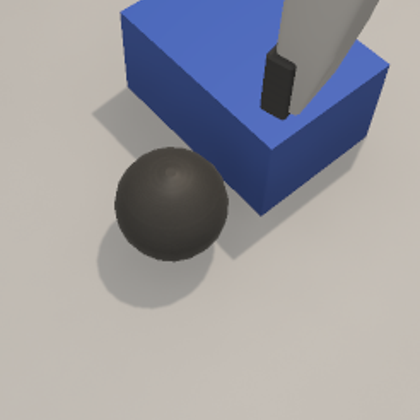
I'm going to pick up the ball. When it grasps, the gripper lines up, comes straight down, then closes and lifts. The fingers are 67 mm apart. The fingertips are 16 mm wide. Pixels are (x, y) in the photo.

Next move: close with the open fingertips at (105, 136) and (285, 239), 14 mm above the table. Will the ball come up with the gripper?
Yes
